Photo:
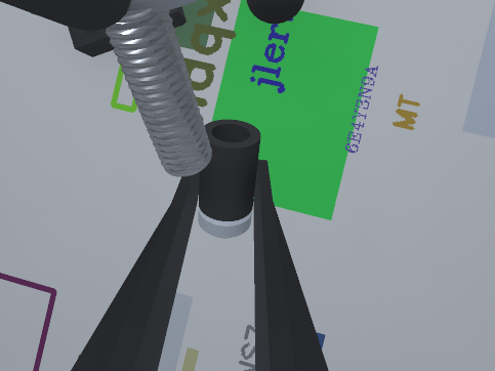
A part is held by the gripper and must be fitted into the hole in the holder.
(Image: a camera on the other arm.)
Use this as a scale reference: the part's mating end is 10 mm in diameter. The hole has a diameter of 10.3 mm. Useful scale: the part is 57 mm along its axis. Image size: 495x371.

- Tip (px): (187, 159)
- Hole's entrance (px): (231, 132)
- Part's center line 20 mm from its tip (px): (156, 72)
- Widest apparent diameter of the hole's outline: 39 px
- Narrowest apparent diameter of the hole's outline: 18 px
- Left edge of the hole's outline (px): (211, 131)
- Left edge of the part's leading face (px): (163, 162)
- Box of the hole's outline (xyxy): [211, 123, 250, 142]
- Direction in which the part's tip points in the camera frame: [0.15, 0.71, 0.68]
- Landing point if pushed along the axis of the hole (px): (187, 198)
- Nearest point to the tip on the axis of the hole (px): (233, 100)

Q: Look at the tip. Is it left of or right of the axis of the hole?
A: Left

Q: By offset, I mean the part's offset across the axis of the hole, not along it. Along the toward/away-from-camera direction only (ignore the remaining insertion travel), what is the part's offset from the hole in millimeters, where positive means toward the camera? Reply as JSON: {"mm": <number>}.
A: {"mm": 29.2}

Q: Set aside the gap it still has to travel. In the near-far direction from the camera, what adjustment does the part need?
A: Move it farther from the camera.

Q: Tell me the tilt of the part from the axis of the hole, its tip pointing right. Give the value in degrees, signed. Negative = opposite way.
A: 14

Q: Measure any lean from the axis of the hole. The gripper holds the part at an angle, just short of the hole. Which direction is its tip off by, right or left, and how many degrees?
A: Right, 14 degrees

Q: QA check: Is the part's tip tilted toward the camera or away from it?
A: The tip is tilted 13° away from the camera.

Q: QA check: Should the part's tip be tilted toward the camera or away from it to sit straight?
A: The tip should be tilted 13° toward the camera.
